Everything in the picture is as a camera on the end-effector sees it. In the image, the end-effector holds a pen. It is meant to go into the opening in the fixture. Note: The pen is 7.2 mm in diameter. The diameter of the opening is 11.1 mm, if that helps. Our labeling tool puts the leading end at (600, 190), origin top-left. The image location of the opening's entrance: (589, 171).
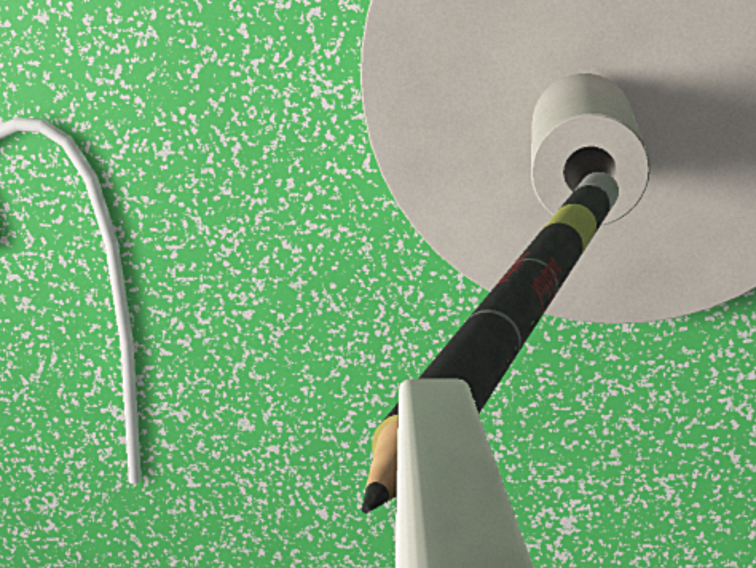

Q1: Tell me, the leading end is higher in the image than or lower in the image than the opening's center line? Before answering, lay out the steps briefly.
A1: Leading end at (600, 190), opening at (589, 171)
Gap along the axis ≈ 28.6 mm
Pushed straight in, it lands at (593, 153)
Its miss has a component of 18.8 px toward the top of the picture
Scale that way ≈ 4.66 px/mm
Offset = 18.8 / 4.66 = 4.0 mm
Answer: Higher
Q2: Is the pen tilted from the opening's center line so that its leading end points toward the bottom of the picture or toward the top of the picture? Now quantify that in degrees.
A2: Down, 3°
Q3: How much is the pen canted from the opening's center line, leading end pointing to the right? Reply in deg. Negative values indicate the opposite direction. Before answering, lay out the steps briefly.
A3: Leading end at (600, 190)
50 mm back along its center line: (550, 258)
If it were straight, that would be at (616, 282)
The difference has a component of 67.7 px to the left
At about 6.93 px/mm, that's 67.7 / 6.93 = 9.8 mm
Its back end leans asin(9.8 / 50) = 11° that way, so its leading end points to the right
Answer: +11
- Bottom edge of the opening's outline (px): (588, 197)
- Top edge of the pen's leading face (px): (601, 176)
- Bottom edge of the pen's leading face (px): (598, 203)
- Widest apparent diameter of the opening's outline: 54 px
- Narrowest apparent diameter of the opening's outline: 50 px
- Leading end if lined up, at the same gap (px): (596, 210)
